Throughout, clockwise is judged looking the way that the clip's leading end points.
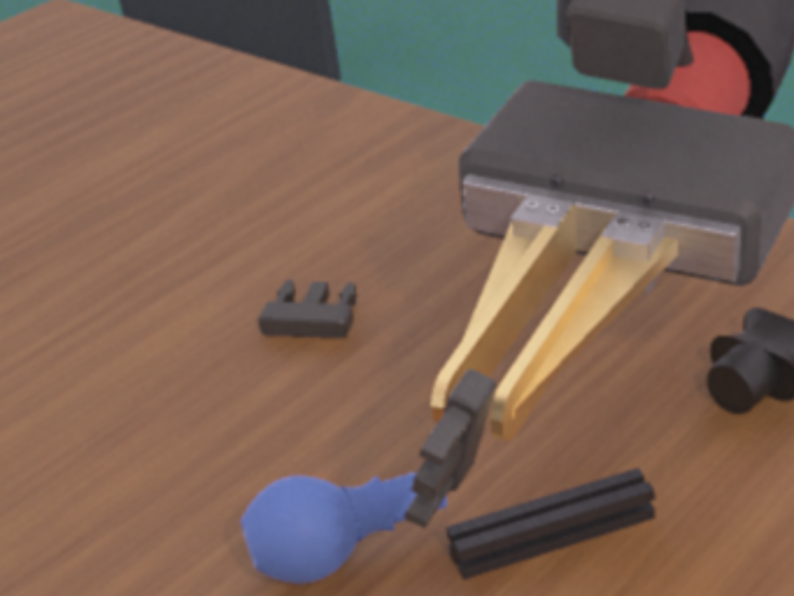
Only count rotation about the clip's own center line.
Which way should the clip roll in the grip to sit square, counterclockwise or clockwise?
clockwise
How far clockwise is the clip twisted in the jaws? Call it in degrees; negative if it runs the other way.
-16.9
